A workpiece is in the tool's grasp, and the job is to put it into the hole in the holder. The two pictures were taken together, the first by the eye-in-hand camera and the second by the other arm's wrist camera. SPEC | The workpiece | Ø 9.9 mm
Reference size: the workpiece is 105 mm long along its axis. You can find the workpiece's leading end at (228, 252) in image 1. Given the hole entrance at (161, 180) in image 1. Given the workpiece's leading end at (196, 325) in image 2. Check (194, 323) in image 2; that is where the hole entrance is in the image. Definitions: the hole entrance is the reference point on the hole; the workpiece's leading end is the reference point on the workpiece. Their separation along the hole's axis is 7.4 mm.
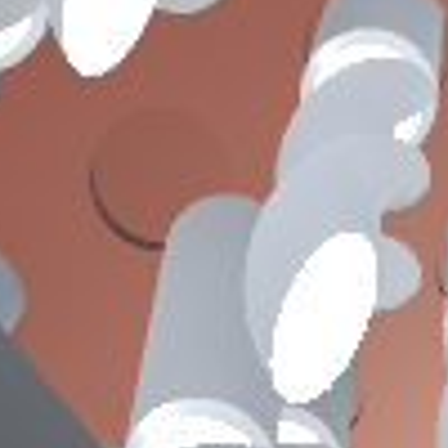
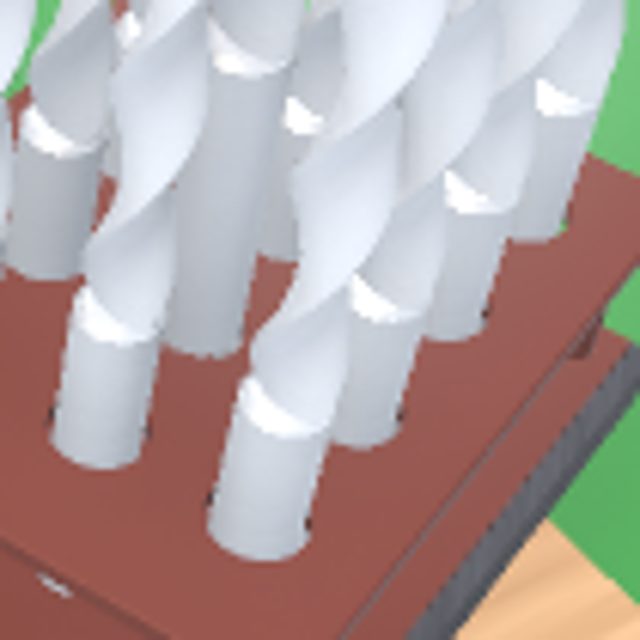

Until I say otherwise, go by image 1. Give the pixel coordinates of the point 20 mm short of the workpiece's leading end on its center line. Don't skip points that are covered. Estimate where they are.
(217, 336)
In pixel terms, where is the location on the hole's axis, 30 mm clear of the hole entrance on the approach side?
(116, 276)
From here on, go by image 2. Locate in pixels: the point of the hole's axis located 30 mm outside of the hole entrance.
(233, 138)
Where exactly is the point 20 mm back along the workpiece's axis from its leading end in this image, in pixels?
(216, 210)
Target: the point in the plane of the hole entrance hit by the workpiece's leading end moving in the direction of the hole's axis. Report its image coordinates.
(187, 368)
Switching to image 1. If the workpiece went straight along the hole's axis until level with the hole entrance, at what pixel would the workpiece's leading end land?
(236, 229)
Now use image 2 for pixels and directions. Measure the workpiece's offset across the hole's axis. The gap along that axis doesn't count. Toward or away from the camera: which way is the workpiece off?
Toward the camera
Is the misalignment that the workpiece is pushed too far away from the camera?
No
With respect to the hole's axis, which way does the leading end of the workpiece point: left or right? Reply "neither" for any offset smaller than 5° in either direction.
neither
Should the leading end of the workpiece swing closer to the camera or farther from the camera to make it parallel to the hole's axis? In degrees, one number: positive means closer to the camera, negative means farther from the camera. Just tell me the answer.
4
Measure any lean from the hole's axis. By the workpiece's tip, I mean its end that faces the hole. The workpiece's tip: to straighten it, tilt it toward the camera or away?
Toward, by 4°.
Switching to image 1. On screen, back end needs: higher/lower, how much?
Higher, 3°
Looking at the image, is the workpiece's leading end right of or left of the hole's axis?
right
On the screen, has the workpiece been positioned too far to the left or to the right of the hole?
It has been positioned too far to the right.
